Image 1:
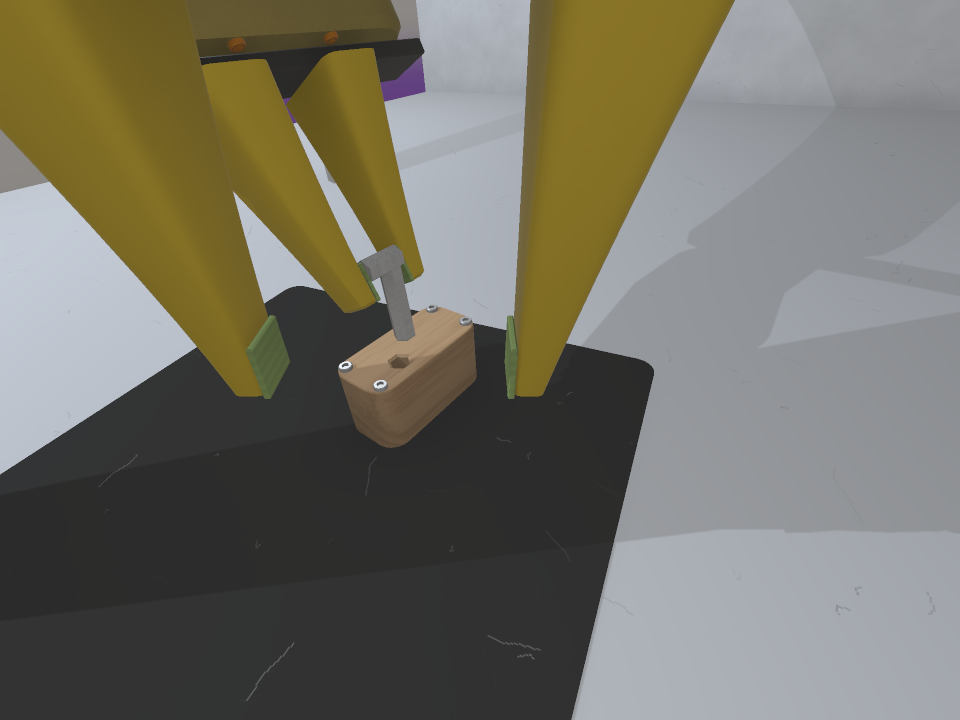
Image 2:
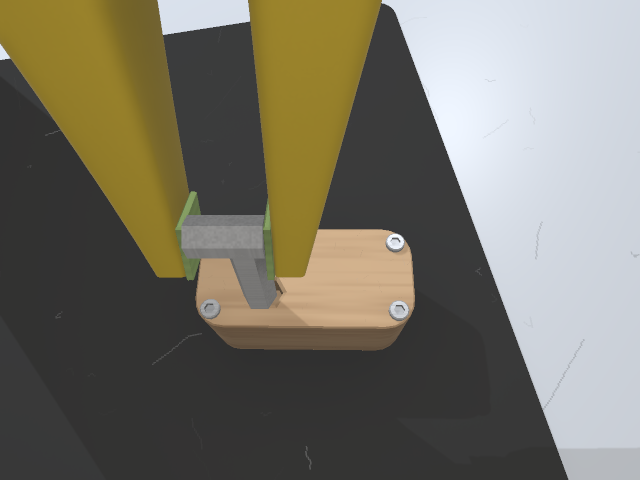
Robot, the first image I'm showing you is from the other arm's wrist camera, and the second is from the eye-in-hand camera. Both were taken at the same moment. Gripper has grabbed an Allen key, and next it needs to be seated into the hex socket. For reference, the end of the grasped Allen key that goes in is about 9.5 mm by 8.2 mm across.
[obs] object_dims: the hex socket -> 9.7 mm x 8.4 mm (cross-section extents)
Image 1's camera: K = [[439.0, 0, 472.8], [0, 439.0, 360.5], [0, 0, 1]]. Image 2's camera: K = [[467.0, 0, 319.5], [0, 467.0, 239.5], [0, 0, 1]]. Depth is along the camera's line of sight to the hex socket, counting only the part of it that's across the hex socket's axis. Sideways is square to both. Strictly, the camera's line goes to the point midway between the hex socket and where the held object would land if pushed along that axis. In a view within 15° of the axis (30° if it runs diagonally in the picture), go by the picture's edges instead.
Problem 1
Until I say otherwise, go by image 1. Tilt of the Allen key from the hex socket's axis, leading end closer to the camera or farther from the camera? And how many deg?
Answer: 4 deg closer
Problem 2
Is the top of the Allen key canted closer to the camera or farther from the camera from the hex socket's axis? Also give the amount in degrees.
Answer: 4 deg farther
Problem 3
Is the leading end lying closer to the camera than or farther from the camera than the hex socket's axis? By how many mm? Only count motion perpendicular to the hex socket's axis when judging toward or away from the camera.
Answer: 4.9 mm closer
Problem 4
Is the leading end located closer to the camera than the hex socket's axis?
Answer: yes
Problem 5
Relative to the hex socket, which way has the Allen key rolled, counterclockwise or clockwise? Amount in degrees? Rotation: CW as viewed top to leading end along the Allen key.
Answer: 1 deg counterclockwise
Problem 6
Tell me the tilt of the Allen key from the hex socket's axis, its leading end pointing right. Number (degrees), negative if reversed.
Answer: +2
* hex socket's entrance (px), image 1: (400, 361)
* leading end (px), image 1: (405, 336)
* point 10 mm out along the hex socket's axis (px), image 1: (396, 343)
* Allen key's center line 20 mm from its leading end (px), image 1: (395, 294)
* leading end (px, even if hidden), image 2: (260, 296)
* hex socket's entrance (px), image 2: (267, 291)
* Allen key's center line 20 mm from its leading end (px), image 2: (251, 265)
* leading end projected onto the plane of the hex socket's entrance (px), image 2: (267, 311)
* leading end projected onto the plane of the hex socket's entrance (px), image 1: (410, 365)
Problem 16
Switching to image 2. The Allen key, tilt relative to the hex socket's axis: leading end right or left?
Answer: left
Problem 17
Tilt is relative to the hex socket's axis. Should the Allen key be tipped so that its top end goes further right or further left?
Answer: left
